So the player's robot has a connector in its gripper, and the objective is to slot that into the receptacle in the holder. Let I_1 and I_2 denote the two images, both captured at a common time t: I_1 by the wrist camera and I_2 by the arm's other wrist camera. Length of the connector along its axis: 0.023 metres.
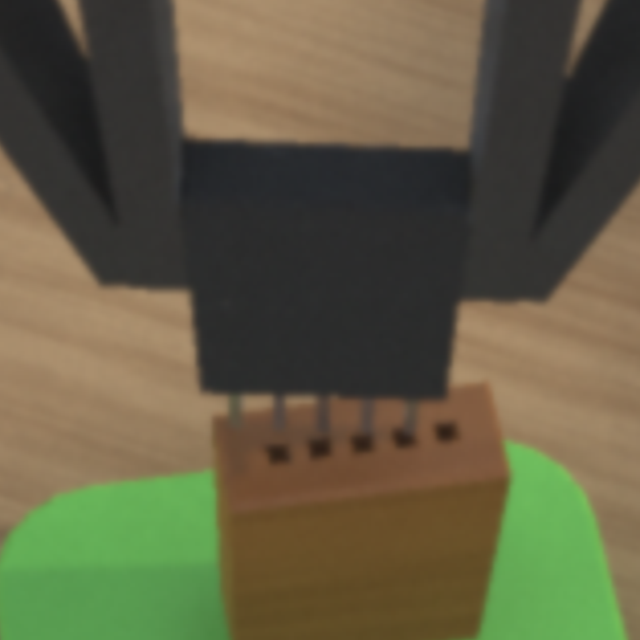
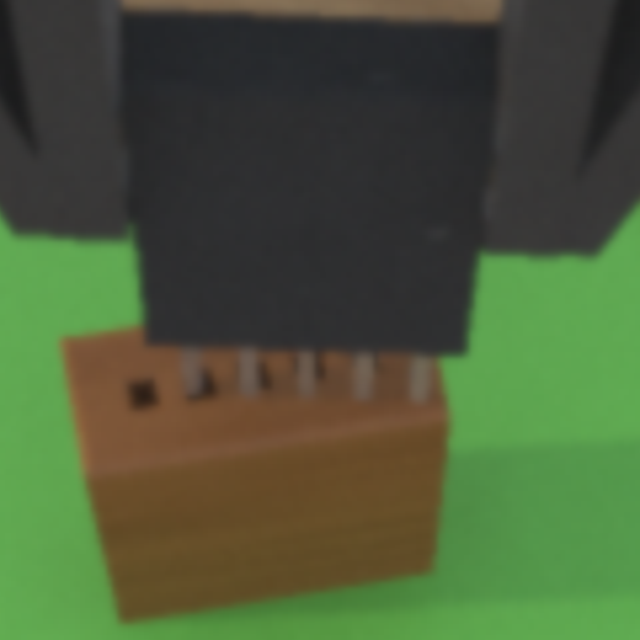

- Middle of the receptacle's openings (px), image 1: [362, 441]
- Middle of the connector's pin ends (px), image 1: [323, 425]
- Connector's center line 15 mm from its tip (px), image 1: [325, 272]
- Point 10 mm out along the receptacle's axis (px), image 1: [370, 330]
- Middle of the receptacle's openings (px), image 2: [254, 374]
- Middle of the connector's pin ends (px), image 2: [305, 390]
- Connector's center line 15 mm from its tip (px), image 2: [308, 186]
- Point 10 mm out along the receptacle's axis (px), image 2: [247, 266]
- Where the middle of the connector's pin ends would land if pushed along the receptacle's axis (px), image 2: [306, 392]
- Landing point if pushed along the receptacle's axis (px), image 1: [323, 428]
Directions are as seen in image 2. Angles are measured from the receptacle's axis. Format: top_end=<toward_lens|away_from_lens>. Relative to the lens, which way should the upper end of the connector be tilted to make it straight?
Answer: top_end=toward_lens
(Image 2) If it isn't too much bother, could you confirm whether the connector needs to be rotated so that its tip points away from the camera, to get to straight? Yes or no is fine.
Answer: Yes
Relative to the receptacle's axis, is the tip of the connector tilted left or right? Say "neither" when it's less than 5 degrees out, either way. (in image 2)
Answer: neither
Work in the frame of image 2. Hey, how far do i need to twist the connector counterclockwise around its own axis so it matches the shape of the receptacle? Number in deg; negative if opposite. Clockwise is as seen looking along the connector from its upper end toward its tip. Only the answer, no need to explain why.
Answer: 11
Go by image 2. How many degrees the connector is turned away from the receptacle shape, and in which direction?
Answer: 11° clockwise
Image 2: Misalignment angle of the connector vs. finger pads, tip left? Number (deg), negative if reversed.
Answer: 0
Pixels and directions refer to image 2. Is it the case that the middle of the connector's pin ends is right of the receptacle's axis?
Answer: Yes
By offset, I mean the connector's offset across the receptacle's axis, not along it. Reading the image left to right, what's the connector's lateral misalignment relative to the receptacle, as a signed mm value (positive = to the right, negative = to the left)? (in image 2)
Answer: +2.3 mm
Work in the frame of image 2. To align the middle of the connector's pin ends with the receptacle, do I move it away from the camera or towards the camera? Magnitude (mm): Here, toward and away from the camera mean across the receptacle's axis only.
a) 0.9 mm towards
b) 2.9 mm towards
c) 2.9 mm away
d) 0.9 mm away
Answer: d
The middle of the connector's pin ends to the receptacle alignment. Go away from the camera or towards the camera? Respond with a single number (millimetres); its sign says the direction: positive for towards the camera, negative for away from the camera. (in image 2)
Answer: -0.9
